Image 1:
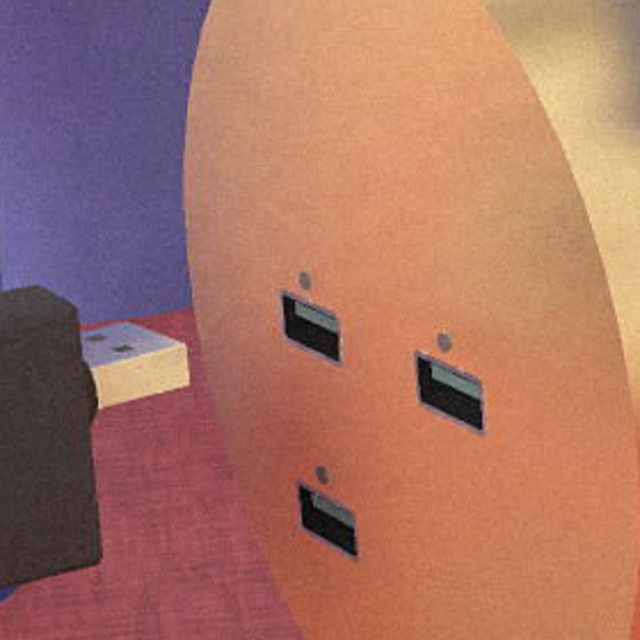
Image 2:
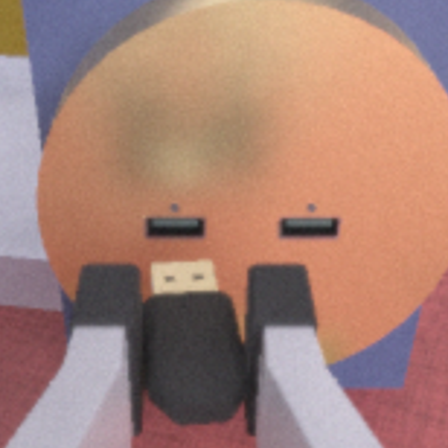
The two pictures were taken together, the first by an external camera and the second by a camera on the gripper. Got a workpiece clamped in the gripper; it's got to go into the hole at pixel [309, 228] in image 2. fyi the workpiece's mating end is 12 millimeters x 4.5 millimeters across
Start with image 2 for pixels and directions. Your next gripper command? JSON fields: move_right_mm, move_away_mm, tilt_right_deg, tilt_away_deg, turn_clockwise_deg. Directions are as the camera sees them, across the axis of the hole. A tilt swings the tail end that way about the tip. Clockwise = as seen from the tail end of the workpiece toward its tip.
{"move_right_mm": 27.0, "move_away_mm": 5.0, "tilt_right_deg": -6, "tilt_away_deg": 0, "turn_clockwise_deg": 0}
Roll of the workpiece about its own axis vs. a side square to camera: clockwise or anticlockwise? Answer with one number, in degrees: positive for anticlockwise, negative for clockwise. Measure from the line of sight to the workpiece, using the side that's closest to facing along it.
-6
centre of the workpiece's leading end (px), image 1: (159, 352)
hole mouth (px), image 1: (449, 392)
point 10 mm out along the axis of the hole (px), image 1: (360, 414)
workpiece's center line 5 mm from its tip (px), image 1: (117, 363)
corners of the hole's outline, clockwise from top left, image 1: (416, 355), (480, 384), (483, 431), (420, 401)
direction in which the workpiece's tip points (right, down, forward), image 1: [0.87, -0.19, 0.46]
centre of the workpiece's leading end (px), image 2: (181, 270)
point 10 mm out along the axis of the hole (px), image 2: (314, 253)
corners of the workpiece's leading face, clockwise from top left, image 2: (150, 262), (212, 259), (211, 278), (151, 281)
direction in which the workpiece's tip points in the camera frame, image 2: [-0.10, -0.63, 0.77]
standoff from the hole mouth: 18.4 mm
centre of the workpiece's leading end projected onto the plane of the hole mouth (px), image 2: (182, 221)
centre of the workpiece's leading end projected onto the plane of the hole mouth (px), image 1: (317, 316)
